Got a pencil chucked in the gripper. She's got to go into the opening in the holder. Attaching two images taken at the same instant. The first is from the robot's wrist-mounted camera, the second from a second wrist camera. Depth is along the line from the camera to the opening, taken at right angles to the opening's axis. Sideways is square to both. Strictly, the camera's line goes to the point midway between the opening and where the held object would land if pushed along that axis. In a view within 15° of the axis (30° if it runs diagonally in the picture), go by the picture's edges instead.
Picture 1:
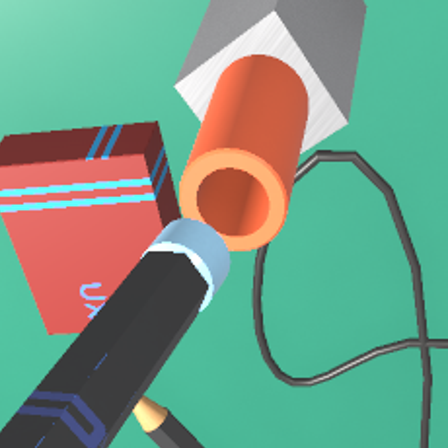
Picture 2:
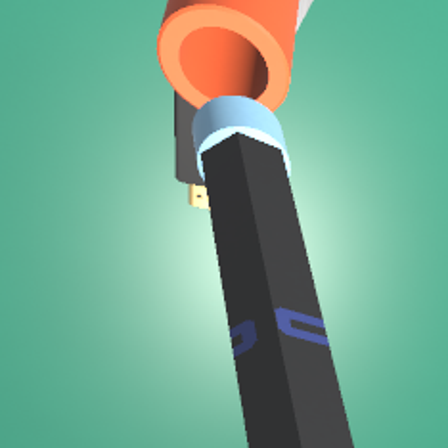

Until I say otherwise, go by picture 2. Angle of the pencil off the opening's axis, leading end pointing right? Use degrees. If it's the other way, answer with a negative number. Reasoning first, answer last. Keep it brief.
Leading end at [237, 129]
50 mm back along its center line: [295, 415]
If it were straight, that would be at [188, 427]
The difference has a component of 102.3 px right
At about 11.68 px/mm, that's 102.3 / 11.68 = 8.8 mm
Its back end leans asin(8.8 / 50) = 10° that way, so its leading end points left
Answer: -10

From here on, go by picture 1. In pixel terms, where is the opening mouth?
[232, 203]

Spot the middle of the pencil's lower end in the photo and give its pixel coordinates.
[196, 251]

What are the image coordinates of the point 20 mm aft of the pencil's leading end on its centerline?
[138, 330]

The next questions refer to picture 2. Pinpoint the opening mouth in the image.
[224, 67]

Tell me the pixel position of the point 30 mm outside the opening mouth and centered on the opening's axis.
[198, 204]

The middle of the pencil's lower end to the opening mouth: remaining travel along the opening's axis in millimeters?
14.6 mm

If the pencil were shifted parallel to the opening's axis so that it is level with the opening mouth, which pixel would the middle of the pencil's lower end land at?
[247, 68]

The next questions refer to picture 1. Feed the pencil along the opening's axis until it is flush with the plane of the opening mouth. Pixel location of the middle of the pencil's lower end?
[214, 195]

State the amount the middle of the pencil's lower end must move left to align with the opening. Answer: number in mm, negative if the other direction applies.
-2.8

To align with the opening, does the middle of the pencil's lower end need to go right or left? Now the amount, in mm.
right, 2.8 mm
